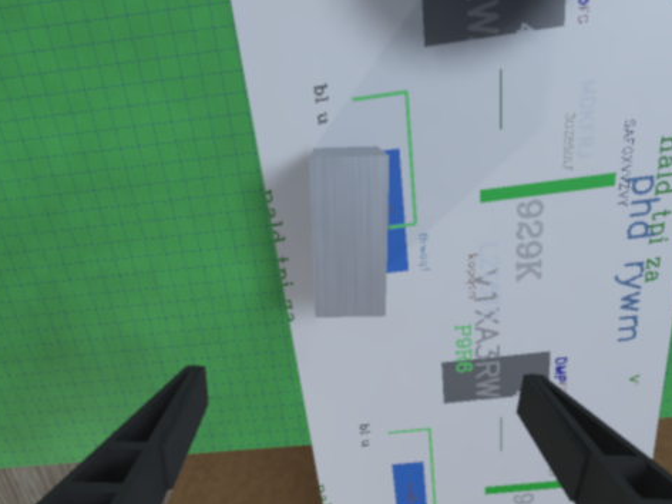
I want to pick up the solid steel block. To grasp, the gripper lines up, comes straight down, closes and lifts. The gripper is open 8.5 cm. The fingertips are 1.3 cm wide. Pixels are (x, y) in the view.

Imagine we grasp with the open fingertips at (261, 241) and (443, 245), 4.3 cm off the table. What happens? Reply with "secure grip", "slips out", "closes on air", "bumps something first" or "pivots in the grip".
secure grip
